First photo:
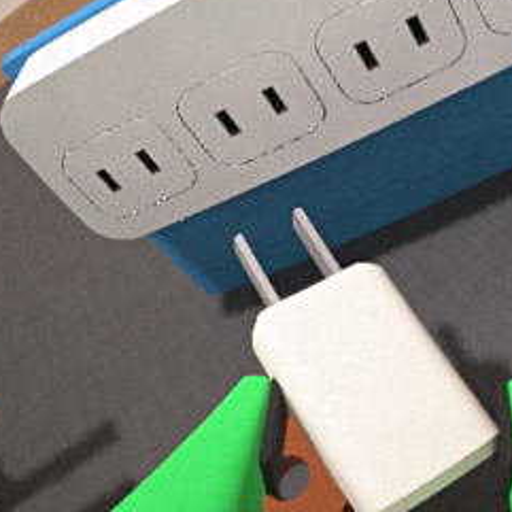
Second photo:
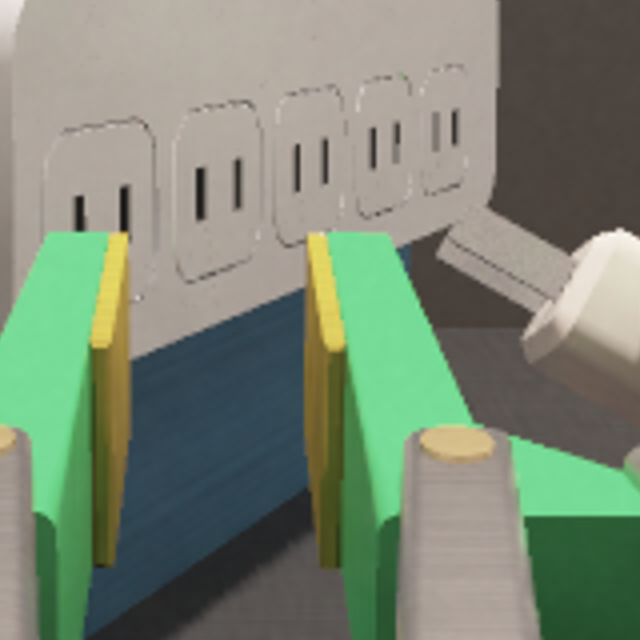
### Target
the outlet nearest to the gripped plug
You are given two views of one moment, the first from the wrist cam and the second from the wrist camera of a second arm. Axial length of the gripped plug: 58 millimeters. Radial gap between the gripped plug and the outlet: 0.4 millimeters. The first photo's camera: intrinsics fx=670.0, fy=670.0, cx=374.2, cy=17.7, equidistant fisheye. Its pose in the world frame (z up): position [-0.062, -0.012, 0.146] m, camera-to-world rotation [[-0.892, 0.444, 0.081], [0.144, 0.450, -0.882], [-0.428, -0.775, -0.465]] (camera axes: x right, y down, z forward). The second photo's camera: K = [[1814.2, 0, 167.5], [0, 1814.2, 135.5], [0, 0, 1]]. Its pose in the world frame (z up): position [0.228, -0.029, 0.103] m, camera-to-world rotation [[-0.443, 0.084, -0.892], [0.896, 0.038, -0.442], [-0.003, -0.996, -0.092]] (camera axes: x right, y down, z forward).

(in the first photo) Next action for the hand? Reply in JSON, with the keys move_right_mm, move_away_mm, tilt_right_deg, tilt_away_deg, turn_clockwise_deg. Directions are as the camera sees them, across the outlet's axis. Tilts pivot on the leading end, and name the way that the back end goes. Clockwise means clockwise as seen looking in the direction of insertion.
{"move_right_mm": -3.2, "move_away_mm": -2.8, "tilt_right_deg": -27, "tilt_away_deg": -19, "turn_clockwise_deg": -27}
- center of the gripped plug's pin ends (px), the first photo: (266, 228)
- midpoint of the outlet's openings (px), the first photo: (251, 112)
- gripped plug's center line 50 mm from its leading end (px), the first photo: (412, 452)
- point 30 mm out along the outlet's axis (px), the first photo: (250, 199)
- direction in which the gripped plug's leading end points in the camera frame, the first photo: [-0.54, -0.65, 0.53]
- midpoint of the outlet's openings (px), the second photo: (219, 189)
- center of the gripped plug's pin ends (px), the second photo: (452, 229)
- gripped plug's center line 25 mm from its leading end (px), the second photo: (610, 320)
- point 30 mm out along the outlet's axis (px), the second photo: (413, 200)
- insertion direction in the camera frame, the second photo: [-0.90, -0.04, 0.44]
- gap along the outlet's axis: 35.4 mm
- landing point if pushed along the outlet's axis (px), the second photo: (223, 215)
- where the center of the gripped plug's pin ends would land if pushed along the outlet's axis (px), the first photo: (264, 122)
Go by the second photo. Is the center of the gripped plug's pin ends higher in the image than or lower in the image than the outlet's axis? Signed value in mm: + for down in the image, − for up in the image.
3.8
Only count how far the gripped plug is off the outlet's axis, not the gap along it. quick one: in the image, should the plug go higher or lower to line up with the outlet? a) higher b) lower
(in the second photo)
a
